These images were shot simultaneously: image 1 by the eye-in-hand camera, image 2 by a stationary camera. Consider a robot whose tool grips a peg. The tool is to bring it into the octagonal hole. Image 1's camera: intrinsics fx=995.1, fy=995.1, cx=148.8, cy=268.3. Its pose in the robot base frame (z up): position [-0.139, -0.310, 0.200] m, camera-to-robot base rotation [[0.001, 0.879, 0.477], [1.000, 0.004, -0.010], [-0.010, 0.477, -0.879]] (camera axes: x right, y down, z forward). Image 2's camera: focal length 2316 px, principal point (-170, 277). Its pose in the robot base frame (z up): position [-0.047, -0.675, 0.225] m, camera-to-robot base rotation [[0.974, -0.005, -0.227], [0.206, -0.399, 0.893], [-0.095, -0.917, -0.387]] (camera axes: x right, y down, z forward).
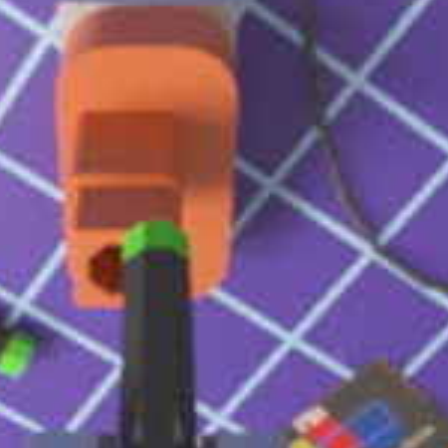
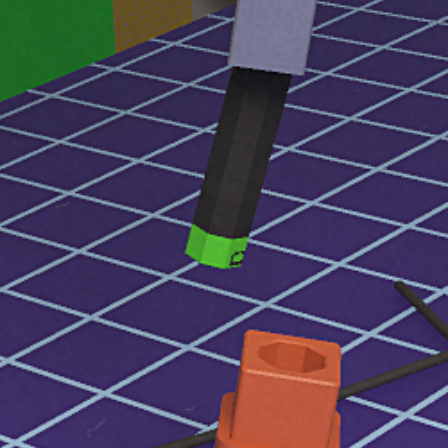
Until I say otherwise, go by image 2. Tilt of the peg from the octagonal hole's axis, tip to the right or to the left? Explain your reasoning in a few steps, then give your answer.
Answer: Tip at (213, 256)
30 mm back along its center line: (256, 92)
If it were straight, that would be at (240, 89)
The difference has a component of 16.8 px to the right
At about 6.21 px/mm, that's 16.8 / 6.21 = 2.7 mm
Its rear end leans asin(2.7 / 30) = 5° that way, so its tip points to the left
Answer: Left
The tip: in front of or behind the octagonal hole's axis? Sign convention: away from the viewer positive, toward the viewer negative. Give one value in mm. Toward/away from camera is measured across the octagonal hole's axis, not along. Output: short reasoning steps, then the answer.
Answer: Image 2: tip at (213, 256), octagonal hole at (292, 355)
Image 1: tip at (157, 244), octagonal hole at (121, 270)
Let g be the gap along the axis, d the offset away from image 2's camera, and s the offset to the right in image 2
s ≈ -15.6 mm
In image 2 it looks 14.2 mm out along the axis: 0.9 g + 0.43 d + 0.01 s = 14.2
In image 1 it looks 5.0 mm across the axis (right is positive): 1.0 d + 0.03 s = 5.0
Solving: g = 13.3 mm, d = 5.5 mm
Answer: 5.5
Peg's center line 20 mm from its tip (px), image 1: (157, 346)
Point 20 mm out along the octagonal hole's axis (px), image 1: (117, 353)
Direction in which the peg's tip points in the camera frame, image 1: [0.00, -0.69, 0.72]
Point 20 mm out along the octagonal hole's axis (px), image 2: (311, 247)
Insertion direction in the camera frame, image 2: [-0.08, 0.90, 0.42]
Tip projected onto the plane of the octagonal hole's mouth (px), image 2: (202, 326)
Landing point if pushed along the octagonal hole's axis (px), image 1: (157, 193)
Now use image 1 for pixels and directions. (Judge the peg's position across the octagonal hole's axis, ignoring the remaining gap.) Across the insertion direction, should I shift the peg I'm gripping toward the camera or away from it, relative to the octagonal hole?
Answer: I should shift it away from the camera.
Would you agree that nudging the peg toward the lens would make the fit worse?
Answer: Yes
